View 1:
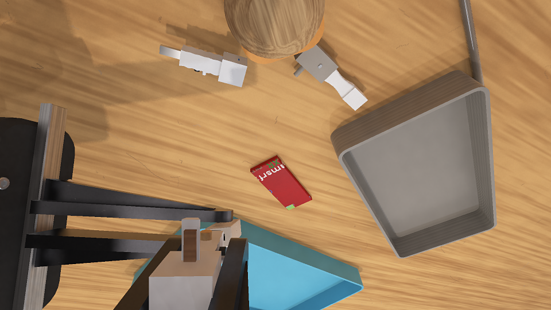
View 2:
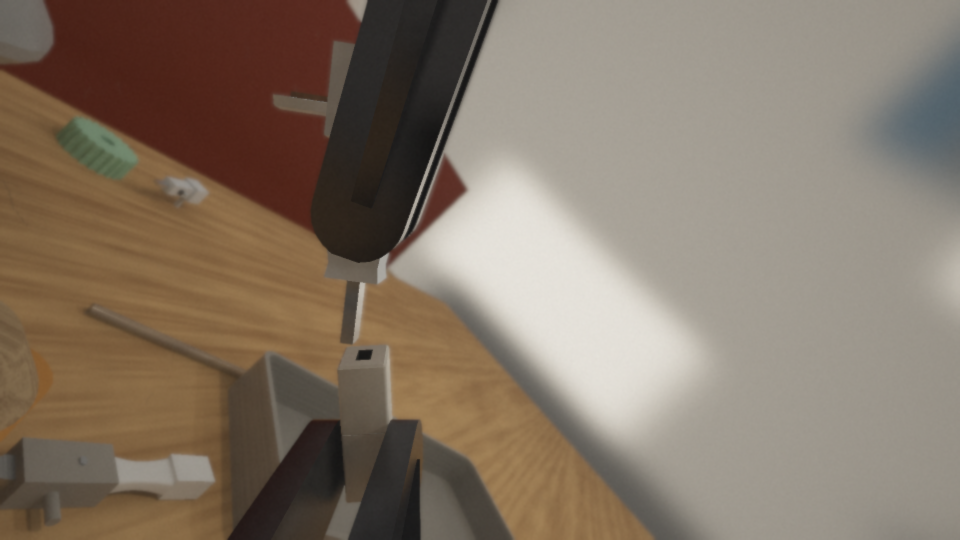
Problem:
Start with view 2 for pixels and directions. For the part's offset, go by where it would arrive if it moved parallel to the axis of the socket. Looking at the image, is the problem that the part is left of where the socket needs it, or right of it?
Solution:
It's left of it.
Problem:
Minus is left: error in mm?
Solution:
-2.3 mm
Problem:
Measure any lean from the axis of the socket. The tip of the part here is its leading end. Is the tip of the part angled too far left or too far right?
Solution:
Too far left
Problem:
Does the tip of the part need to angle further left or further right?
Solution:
Further right
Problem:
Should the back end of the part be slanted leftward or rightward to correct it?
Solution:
It should be slanted leftward.
